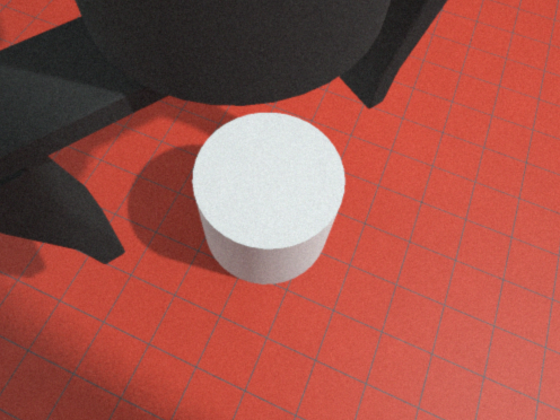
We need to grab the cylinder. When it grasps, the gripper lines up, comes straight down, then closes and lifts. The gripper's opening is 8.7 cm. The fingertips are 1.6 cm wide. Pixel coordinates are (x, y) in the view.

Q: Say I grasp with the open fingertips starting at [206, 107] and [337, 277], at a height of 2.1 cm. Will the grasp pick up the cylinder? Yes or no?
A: Yes
